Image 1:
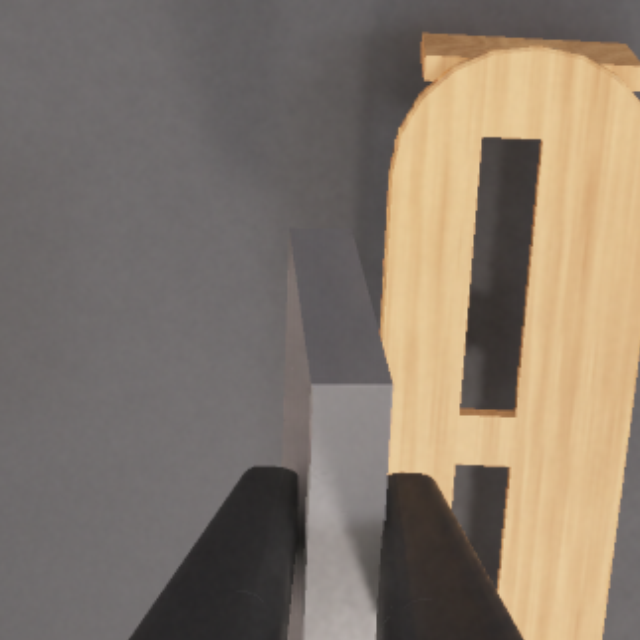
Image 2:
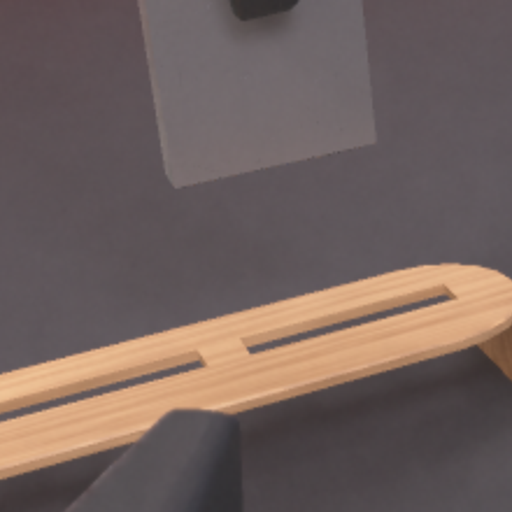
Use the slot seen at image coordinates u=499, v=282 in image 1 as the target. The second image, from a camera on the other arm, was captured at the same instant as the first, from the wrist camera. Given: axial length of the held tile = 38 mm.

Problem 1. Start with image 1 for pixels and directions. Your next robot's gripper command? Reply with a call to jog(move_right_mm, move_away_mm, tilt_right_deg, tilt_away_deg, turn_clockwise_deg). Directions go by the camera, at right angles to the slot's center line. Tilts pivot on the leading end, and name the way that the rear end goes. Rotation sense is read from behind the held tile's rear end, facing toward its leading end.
jog(22.0, -1.4, -6, 0, 0)
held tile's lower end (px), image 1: (314, 385)
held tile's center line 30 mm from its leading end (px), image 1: (335, 531)
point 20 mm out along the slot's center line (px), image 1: (514, 349)
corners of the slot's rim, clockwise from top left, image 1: (482, 136), (543, 139), (515, 417), (459, 414)
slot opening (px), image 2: (350, 318)
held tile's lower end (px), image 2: (272, 159)
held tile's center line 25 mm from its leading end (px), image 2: (255, 25)
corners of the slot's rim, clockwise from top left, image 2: (239, 338), (444, 283), (458, 298), (250, 354)
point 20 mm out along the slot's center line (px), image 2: (333, 209)
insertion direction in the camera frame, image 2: [0.08, 0.93, 0.37]
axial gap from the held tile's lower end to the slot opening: 23.1 mm
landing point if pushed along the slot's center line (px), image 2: (292, 279)
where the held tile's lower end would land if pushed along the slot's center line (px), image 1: (321, 304)
